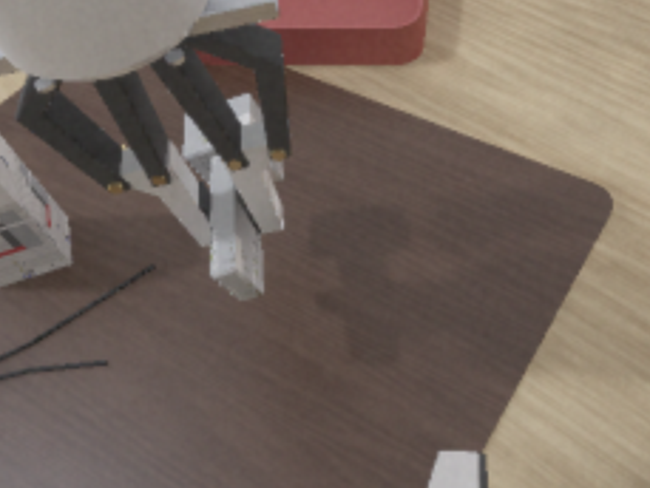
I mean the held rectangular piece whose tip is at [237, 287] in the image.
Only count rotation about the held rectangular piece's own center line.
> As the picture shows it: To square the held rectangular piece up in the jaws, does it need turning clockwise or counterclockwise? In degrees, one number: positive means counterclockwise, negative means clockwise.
-9.1
